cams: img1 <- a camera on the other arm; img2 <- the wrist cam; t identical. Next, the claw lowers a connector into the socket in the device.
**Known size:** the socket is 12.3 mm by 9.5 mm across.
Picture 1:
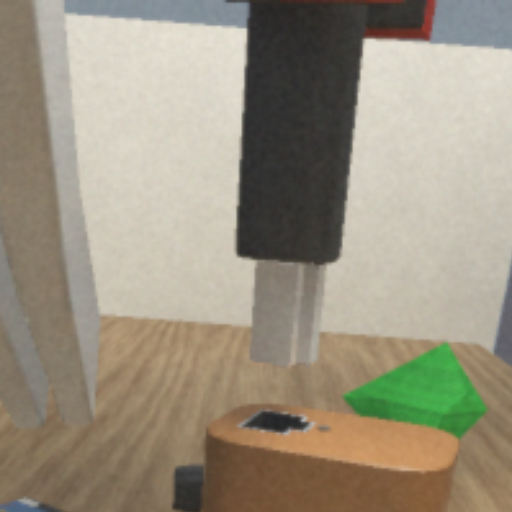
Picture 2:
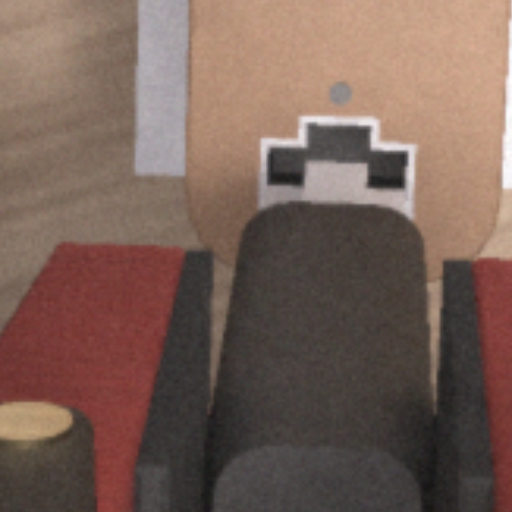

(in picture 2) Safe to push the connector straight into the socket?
Yes. It's lined up and straight, so slide it straight in.
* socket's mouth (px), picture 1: (273, 421)
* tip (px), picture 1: (279, 360)
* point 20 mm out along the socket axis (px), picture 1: (285, 294)
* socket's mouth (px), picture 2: (336, 187)
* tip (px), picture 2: (334, 224)
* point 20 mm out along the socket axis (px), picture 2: (332, 266)
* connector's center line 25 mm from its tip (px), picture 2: (327, 339)
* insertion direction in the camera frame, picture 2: [-0.02, -0.22, 0.98]
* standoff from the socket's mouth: 10 mm
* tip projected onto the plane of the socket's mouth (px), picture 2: (336, 186)
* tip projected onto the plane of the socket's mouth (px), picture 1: (274, 421)
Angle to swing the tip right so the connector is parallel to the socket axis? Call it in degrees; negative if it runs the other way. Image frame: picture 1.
-1
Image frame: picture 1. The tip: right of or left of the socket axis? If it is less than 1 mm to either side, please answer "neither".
neither
